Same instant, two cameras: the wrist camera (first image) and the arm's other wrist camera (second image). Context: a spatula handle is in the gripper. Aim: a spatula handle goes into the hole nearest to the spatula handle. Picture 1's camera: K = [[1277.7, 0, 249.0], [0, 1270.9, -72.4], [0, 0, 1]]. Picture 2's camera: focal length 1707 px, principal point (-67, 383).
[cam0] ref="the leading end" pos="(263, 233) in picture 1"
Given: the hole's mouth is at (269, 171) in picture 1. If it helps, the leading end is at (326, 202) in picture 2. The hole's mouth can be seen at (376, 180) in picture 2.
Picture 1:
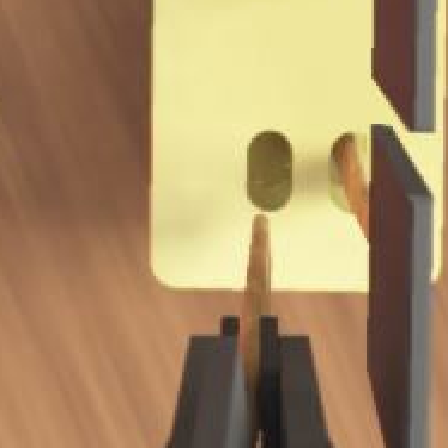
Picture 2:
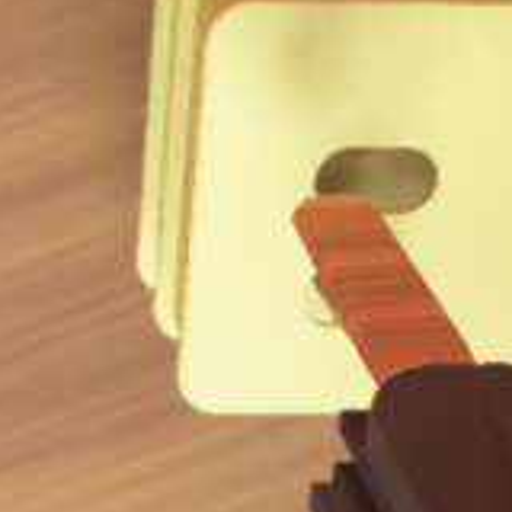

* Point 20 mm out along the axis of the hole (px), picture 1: (270, 200)
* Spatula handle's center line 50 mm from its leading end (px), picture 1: (252, 370)
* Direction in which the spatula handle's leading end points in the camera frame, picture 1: [0.03, -0.06, 1.00]
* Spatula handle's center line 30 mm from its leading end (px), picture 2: (391, 314)
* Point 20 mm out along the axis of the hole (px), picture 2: (430, 250)
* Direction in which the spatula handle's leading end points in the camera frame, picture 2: [0.03, -0.41, 0.91]
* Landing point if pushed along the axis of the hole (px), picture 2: (305, 172)
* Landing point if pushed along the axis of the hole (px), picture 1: (263, 218)
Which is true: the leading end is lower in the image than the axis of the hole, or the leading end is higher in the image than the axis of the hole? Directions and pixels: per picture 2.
Higher
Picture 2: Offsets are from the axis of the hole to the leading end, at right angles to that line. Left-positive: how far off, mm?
7.4 mm
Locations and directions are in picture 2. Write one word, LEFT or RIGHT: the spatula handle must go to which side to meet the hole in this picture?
RIGHT
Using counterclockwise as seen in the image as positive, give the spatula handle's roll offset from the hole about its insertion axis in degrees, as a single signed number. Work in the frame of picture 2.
7
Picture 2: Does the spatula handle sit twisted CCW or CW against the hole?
It sits twisted 7° CCW.
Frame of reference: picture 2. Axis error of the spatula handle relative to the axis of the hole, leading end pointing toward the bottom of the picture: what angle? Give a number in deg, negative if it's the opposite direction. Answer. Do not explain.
1
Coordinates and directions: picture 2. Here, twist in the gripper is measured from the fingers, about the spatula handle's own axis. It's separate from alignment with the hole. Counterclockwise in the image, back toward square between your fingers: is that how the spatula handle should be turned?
No
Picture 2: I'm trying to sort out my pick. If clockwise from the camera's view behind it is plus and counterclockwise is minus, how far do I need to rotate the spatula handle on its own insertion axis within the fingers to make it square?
6°
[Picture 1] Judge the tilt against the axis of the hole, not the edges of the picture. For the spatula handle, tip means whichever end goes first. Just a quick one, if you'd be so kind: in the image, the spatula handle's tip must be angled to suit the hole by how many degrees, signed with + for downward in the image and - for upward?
+3°
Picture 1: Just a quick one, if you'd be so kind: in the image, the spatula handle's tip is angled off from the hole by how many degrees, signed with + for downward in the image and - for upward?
-3°
